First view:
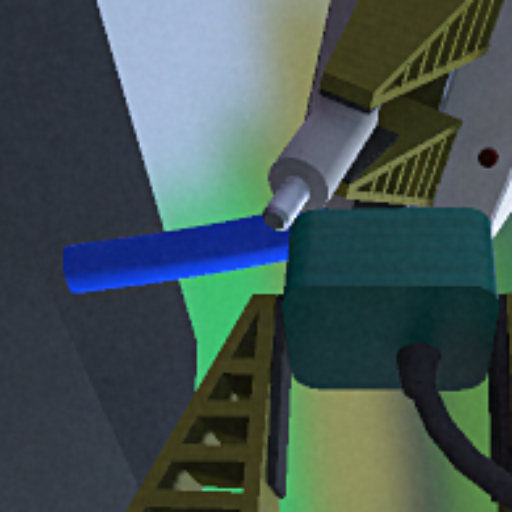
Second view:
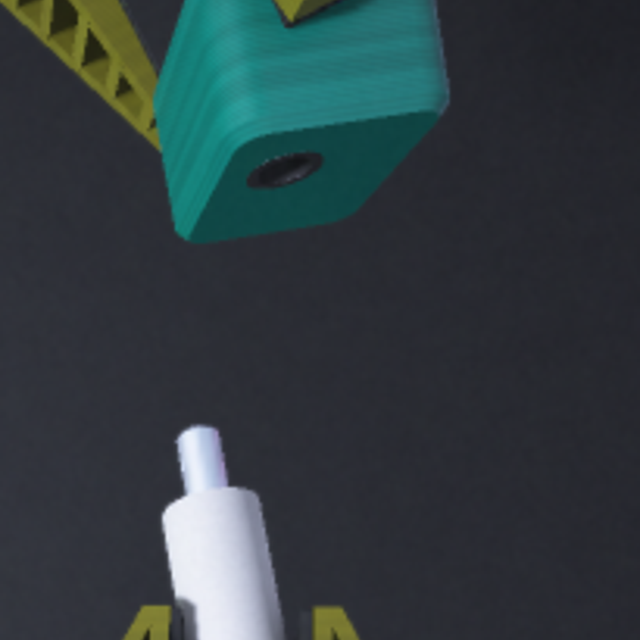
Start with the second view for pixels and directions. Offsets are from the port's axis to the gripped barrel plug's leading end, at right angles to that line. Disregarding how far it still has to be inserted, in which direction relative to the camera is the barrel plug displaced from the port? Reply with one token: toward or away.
away

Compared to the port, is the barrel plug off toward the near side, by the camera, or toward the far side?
Toward the far side, 22 mm.

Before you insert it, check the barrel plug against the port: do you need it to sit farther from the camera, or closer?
Closer

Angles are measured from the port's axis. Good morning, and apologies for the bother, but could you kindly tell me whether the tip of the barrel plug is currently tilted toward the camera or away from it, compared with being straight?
Away

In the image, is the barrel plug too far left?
Yes
